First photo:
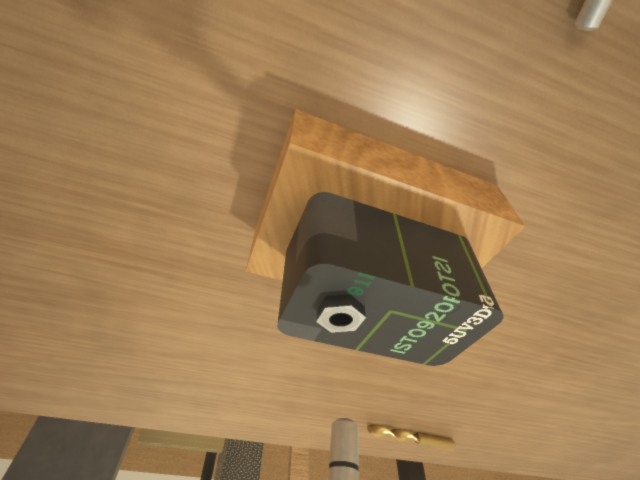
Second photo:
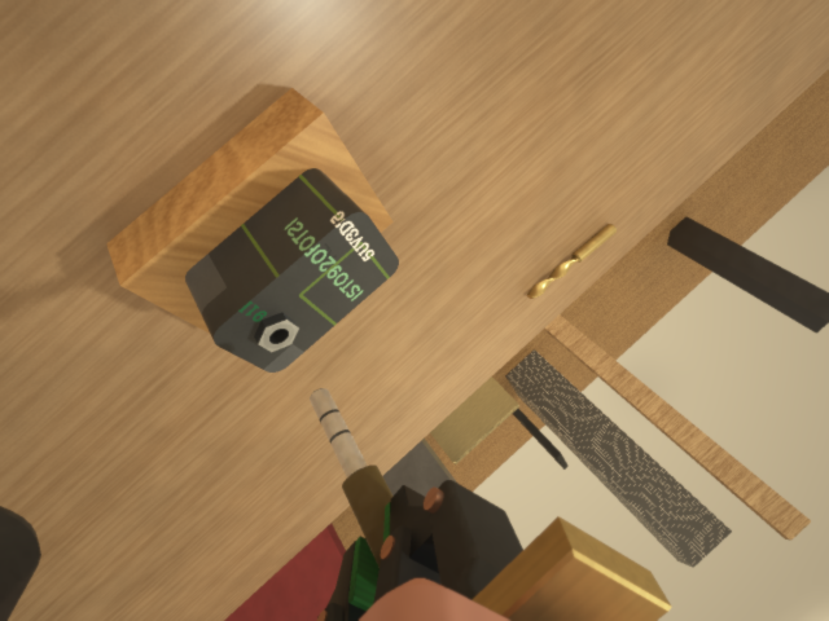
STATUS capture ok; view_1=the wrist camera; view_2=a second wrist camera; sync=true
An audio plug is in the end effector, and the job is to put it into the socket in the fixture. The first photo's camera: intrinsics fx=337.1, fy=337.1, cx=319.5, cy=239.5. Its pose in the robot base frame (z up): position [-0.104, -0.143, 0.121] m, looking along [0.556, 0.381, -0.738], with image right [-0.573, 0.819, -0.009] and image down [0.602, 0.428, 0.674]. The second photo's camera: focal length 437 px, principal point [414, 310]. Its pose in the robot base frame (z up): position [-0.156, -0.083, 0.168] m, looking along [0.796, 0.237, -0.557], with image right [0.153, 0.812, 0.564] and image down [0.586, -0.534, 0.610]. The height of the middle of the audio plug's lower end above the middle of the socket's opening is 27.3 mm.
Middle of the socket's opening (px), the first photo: [340, 319]
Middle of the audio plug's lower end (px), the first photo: [344, 421]
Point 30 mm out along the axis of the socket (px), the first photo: [345, 431]
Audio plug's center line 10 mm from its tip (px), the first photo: [343, 471]
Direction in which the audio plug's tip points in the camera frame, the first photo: [0.09, -0.66, 0.75]
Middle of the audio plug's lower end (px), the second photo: [318, 393]
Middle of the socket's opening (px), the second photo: [279, 336]
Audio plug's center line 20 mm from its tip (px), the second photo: [344, 446]
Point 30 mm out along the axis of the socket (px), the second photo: [317, 399]
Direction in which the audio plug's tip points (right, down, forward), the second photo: [-0.51, -0.66, 0.55]
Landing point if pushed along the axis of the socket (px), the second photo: [283, 336]
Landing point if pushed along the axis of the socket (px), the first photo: [340, 323]
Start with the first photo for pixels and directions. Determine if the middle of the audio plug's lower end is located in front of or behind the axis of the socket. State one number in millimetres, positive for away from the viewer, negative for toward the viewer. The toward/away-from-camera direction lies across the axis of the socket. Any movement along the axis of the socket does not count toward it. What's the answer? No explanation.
+1.7
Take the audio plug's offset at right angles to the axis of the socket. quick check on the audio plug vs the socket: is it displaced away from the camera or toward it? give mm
away from the camera, 1.7 mm
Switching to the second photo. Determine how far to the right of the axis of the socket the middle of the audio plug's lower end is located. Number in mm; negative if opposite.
+1.1
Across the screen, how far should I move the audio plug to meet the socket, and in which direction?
1.1 mm to the left
